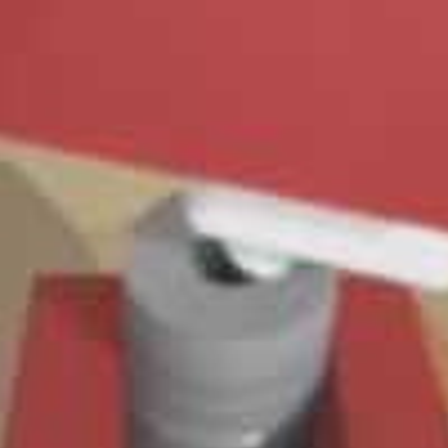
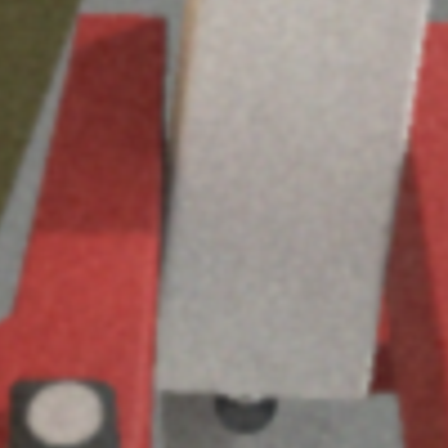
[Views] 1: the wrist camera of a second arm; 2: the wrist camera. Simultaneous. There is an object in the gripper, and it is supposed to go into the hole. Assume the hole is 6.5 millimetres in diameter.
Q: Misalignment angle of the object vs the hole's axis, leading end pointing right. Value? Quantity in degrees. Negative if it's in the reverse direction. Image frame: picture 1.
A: -19
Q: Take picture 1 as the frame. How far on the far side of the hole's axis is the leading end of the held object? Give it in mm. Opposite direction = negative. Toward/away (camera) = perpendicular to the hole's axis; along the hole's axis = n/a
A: 0
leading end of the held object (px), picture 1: [257, 247]
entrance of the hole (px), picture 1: [229, 257]
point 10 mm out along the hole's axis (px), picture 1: [236, 164]
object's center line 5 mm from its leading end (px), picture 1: [282, 207]
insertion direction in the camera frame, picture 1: [0.00, 0.69, 0.73]
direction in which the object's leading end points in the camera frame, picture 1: [-0.32, 0.59, 0.74]
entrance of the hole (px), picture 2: [245, 403]
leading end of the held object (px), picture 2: [245, 378]
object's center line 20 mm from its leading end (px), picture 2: [264, 246]
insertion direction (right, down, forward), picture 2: [0.00, 0.56, 0.83]
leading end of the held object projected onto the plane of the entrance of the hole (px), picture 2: [245, 382]
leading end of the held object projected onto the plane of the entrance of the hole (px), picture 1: [256, 256]
